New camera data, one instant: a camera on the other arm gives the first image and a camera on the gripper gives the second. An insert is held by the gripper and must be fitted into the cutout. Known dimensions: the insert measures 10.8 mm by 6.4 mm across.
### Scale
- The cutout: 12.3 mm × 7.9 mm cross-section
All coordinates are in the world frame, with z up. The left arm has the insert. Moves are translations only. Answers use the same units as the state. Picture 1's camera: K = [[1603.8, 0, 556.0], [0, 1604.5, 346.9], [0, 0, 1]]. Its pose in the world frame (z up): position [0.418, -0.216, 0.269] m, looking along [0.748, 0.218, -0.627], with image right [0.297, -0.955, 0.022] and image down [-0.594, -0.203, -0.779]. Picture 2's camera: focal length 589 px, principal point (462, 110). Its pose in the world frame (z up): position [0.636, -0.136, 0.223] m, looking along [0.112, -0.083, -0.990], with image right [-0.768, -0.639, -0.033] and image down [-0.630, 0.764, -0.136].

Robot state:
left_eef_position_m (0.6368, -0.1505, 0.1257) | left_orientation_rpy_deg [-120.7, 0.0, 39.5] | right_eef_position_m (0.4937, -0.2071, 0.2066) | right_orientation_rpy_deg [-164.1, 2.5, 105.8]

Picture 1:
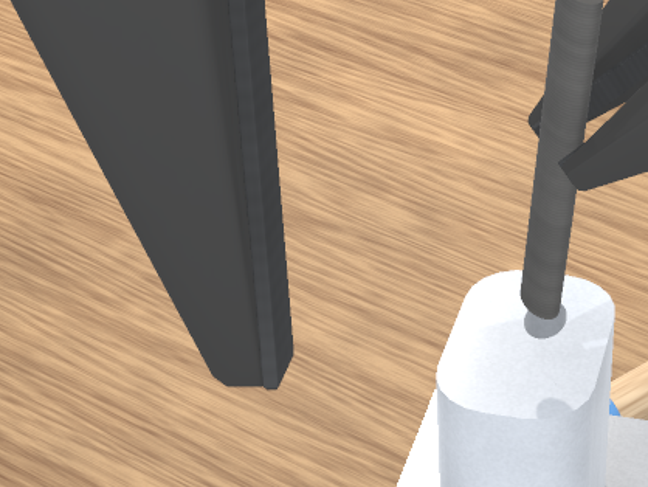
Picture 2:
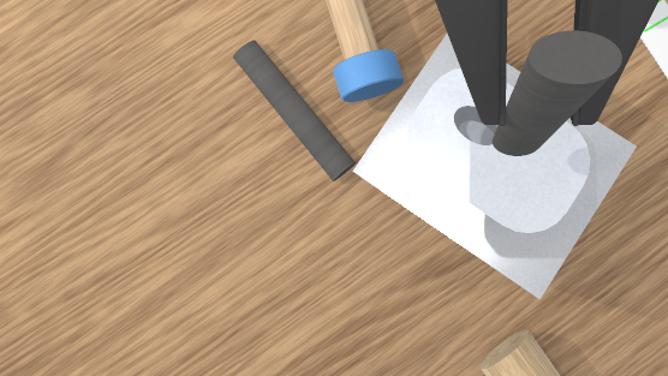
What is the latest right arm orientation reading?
[-164.1, 2.5, 105.8]
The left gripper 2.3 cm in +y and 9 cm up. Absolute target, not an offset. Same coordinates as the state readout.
(0.6368, -0.1275, 0.2157)
